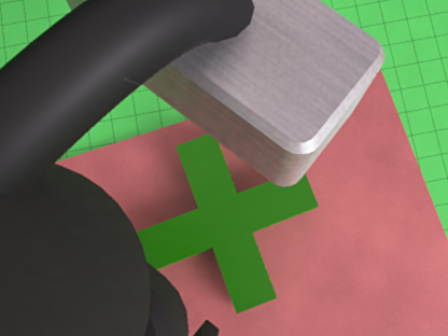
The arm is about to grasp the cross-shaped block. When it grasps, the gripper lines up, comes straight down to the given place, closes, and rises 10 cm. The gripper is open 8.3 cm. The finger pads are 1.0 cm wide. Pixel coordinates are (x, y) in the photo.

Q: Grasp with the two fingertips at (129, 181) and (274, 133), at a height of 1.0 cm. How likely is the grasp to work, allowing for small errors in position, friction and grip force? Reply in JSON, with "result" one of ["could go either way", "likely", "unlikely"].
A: {"result": "likely"}
